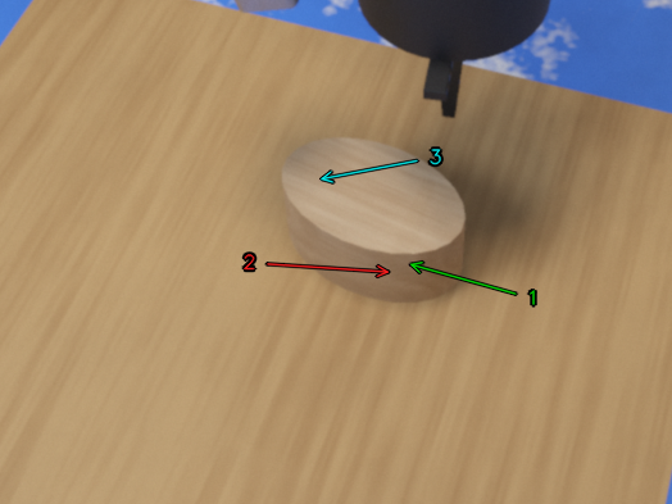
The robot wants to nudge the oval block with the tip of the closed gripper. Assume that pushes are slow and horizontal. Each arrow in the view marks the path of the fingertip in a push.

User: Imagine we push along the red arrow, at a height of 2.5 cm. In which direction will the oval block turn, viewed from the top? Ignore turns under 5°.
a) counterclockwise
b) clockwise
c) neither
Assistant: a
